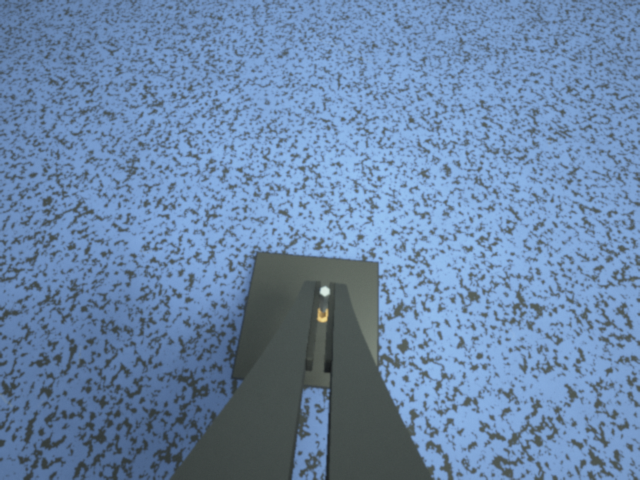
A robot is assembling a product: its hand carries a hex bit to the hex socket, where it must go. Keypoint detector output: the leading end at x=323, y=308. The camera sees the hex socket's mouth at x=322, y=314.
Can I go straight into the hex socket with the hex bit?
Yes. It's lined up and straight, so push it straight in.
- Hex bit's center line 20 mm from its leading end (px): x=323, y=301
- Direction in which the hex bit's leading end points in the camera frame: [-0.01, 0.41, 0.91]
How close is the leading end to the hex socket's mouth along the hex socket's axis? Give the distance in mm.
Unclear when looking along the axis: probably 15 to 32 mm. A side view would help.
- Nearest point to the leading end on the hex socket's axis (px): x=322, y=308
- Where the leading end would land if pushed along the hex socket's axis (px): x=322, y=314
